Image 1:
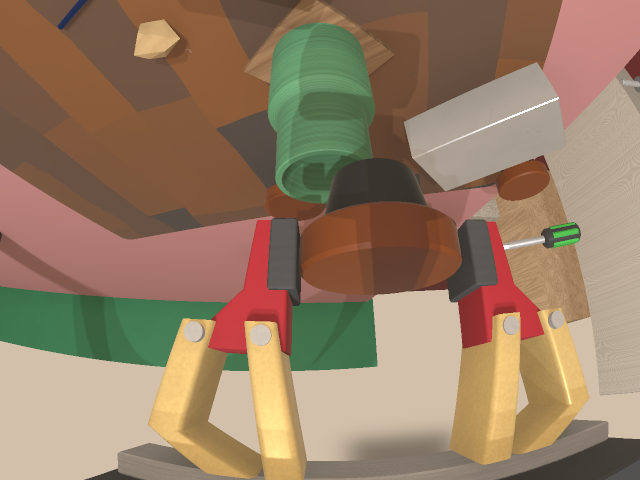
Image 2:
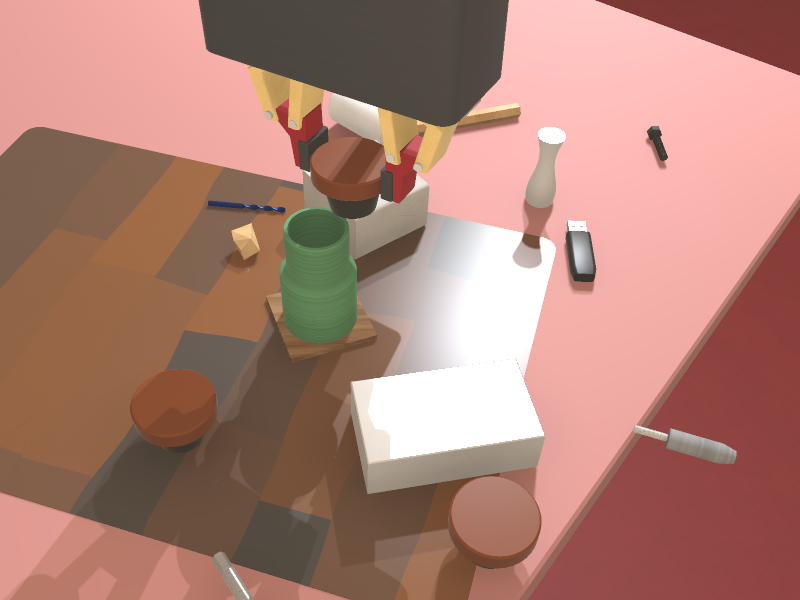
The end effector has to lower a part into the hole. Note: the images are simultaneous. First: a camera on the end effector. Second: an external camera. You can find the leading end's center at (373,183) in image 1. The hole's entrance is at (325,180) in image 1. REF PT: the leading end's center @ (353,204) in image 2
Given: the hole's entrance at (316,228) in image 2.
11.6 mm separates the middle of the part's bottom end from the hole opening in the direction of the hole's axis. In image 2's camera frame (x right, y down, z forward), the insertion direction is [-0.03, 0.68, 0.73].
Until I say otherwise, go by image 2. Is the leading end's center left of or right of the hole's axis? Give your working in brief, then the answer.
Leading end at (353,204), hole at (316,228)
Gap along the axis ≈ 11.6 mm
Pushed straight in, it lands at (353,220)
Its miss has a component of 37.4 px right
Scale that way ≈ 1.86 px/mm
Offset = 37.4 / 1.86 = 20.1 mm
Answer: Right
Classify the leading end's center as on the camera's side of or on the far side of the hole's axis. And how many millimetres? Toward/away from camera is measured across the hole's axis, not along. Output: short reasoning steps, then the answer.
Image 2: leading end at (353,204), hole at (316,228)
Image 1: leading end at (373,183), hole at (325,180)
Let g be the gap along the axis, d the offset away from image 2's camera, and s the offset to the right in image 2
s ≈ 20.1 mm
In image 2 it looks 11.9 mm out along the axis: 0.74 g + 0.67 d - 0.02 s = 11.9
In image 1 it looks 1.7 mm out along the axis: 0.84 g - 0.46 d - 0.28 s = 1.7
Solving: g = 11.7 mm, d = 5.4 mm
Answer: Far side, 5.4 mm
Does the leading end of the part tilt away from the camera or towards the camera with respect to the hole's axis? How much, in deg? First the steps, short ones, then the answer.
Leading end at (353,204)
20 mm back along its center line: (352,173)
If it were straight, that would be at (353,174)
The difference has a component of 1.1 px away from the camera
At about 1.23 px/mm, that's 1.1 / 1.23 = 0.9 mm
Its rear end leans asin(0.9 / 20) = 3° that way, so its leading end points towards the camera
Answer: Towards, 3°
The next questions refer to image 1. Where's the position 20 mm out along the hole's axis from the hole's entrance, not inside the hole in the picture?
(328,232)
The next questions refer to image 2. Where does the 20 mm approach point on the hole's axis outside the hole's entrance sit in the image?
(314,199)
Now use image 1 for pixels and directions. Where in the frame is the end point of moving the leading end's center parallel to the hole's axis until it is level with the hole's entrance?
(369,152)
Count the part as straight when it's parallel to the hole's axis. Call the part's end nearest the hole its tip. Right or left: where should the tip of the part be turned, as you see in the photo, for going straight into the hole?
left
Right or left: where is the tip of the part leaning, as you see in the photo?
right
